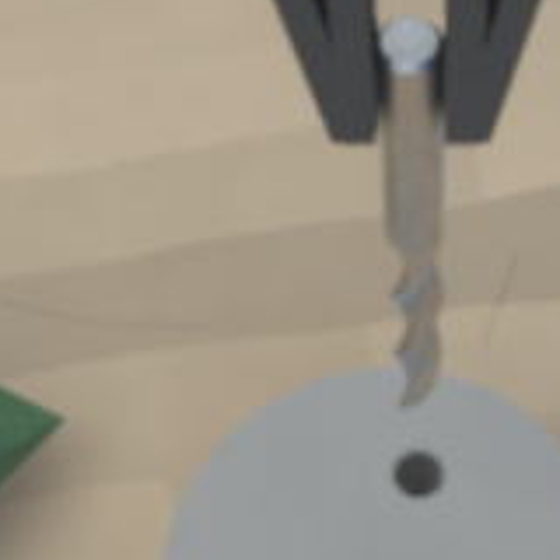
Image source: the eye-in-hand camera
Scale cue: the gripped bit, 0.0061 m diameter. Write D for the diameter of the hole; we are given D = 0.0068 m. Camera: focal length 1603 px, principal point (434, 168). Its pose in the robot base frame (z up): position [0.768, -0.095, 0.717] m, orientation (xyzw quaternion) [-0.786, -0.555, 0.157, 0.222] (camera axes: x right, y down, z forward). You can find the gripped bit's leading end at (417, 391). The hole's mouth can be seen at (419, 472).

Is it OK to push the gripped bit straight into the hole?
Yes. It's lined up and straight, so guide it straight in.
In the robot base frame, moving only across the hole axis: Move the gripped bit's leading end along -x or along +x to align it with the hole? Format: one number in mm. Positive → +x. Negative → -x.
0.0
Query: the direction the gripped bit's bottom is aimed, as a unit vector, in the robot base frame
[0.00, 0.00, -1.00]
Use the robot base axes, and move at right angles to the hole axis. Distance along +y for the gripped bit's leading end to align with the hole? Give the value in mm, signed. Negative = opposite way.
0.0
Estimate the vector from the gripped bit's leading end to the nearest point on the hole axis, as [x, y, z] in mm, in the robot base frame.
[0.0, 0.0, 0.0]
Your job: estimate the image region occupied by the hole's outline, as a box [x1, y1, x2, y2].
[395, 450, 443, 495]
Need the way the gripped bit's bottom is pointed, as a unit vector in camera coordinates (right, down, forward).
[0.00, 0.52, 0.85]
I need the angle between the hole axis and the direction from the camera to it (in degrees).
20.8°
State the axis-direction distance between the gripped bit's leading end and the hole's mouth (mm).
28.2 mm
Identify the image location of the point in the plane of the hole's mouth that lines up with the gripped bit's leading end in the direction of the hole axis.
(419, 472)
